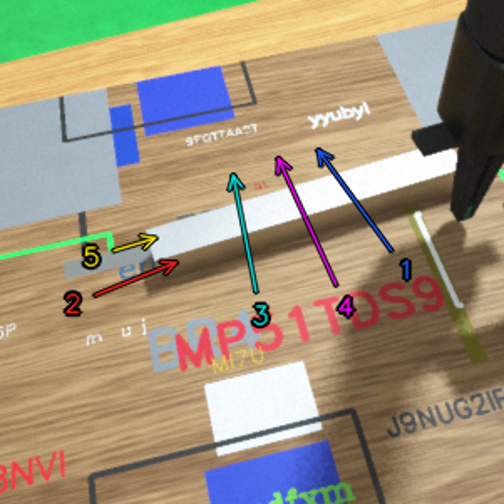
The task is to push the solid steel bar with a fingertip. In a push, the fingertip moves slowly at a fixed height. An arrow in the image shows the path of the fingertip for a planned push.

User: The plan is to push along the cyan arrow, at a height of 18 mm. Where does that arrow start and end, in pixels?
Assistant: From (256, 291) to (233, 175)

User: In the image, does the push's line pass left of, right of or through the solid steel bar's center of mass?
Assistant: Left of it

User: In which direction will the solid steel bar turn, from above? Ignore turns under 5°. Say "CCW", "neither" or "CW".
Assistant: CW
